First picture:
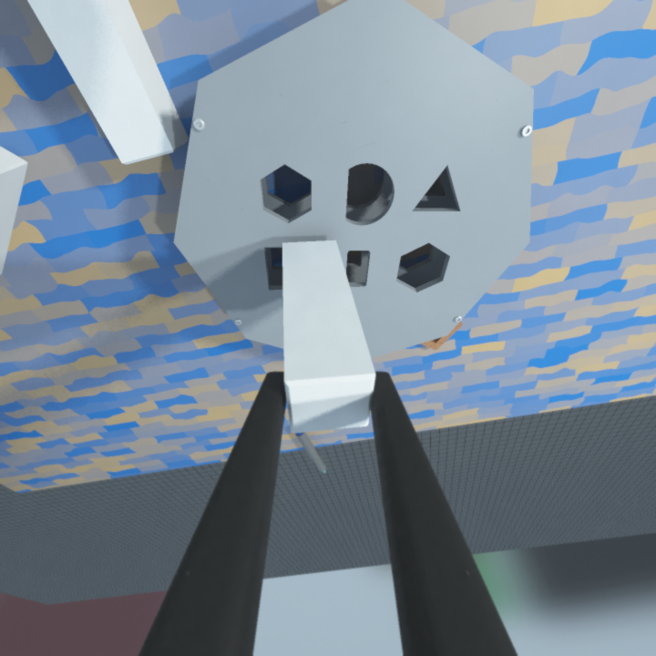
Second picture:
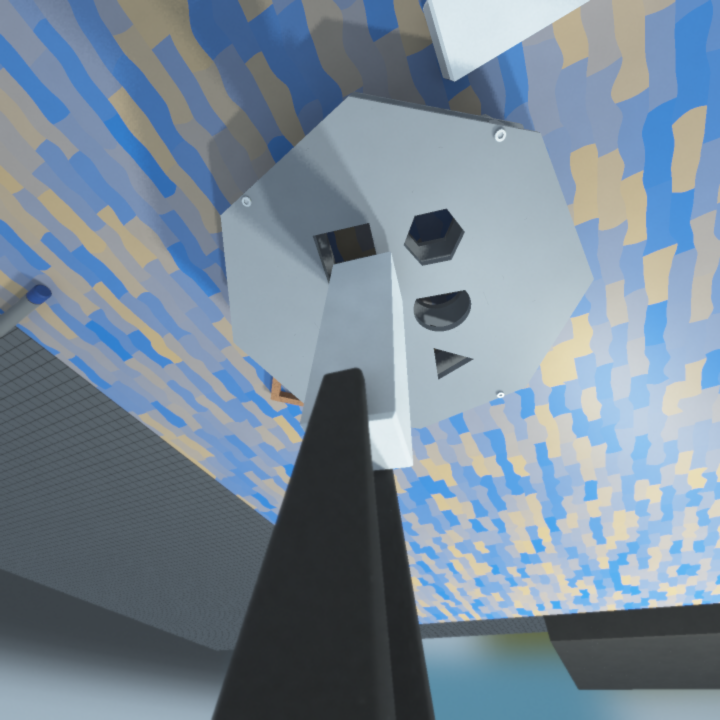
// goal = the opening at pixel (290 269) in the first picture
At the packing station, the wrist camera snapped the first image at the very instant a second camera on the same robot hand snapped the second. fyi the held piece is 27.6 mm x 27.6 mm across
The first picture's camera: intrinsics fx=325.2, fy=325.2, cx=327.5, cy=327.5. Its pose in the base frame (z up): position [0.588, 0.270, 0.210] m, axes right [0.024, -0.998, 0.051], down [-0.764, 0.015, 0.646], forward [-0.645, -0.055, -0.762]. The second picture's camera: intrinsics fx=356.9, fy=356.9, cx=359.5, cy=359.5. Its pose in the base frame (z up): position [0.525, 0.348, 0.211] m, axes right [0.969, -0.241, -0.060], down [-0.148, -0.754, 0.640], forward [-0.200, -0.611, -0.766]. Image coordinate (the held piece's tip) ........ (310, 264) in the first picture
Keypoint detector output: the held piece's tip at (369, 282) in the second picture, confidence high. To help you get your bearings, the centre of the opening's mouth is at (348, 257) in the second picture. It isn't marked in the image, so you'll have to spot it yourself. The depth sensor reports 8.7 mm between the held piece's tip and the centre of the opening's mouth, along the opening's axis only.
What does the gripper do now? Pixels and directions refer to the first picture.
Swing the held piece's tail end 3.6 deg left, pivoting on its leading end. Move the held piece 10.7 mm left and 9.0 mm away from the camera. Then guide it straight in.
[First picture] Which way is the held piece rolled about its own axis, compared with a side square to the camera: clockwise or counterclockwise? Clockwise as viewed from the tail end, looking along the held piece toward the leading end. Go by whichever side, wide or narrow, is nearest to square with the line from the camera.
clockwise
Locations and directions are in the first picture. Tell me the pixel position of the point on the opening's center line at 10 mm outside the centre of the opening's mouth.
(290, 278)
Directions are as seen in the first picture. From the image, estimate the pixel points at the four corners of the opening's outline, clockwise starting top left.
(264, 247), (314, 247), (314, 289), (268, 290)
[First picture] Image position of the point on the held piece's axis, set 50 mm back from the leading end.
(318, 322)
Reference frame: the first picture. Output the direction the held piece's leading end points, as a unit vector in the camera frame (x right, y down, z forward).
[-0.11, -0.65, 0.75]
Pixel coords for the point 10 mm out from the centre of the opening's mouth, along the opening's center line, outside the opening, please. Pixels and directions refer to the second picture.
(346, 265)
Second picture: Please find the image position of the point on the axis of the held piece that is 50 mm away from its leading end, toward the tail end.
(365, 350)
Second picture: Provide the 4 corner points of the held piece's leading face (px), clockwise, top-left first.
(336, 265), (388, 253), (399, 298), (351, 308)
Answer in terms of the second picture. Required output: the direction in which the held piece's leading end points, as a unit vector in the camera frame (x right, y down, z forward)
[0.05, -0.69, 0.73]
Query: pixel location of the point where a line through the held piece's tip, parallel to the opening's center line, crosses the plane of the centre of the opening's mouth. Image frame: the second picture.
(369, 274)
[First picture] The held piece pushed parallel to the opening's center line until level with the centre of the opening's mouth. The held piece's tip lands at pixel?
(309, 256)
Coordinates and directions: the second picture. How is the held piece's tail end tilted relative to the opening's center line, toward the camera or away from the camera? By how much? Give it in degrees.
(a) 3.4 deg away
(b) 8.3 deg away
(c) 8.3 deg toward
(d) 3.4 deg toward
a
